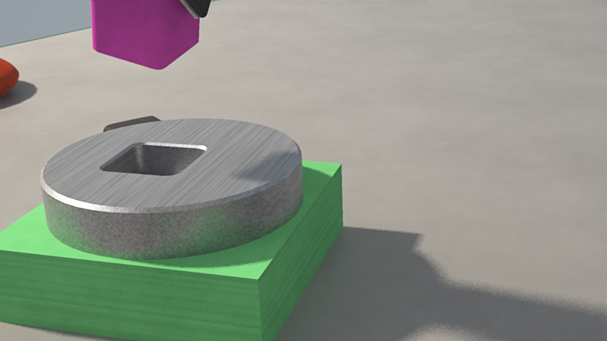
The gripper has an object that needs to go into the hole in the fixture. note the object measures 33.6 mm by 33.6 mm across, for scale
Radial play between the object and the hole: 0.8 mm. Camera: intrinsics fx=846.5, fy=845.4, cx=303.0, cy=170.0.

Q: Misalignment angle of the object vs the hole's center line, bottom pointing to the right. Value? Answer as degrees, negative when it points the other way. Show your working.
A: Bottom at (146, 46)
10 mm back along its center line: (146, 24)
If it were straight, that would be at (144, 22)
The difference has a component of 2.5 px to the right
At about 2.49 px/mm, that's 2.5 / 2.49 = 1.0 mm
Its top leans asin(1.0 / 10) = 6° that way, so its bottom points to the left
Answer: -6
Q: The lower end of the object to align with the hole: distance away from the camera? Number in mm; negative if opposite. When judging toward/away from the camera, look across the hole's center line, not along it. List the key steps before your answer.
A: Bottom at (146, 46), hole at (154, 158)
Gap along the axis ≈ 47.8 mm
Pushed straight in, it lands at (158, 155)
Its miss has a component of 2.4 px further from the camera
Scale that way ≈ 0.78 px/mm
Offset = 2.4 / 0.78 = 3.1 mm
Answer: -3.1
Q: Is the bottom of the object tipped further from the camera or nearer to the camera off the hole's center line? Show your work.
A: If it were straight, the object would be seen about 78° from end-on
It's seen about 64° from end-on
Its top leans 78 - 64 = 14° nearer to the camera, so its bottom points further from the camera
Answer: Further
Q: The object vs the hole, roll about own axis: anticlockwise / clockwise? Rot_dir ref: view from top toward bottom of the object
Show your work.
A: Across its bottom, its midline runs from (114, 36) to (180, 56)
Matched to the hole, that would run from (112, 38) to (181, 55)
So it's rolled about 5° clockwise
Answer: Clockwise
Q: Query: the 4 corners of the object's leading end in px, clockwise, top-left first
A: (92, 50), (134, 23), (198, 42), (160, 71)
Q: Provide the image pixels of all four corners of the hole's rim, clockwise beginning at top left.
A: (97, 169), (136, 142), (208, 146), (174, 175)
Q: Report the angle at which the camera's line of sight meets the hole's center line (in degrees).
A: 70°
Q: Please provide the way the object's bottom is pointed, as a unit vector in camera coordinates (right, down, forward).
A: [-0.11, 0.82, 0.56]
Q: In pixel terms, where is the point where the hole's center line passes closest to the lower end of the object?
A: (142, 48)
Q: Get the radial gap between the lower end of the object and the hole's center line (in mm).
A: 3.6 mm
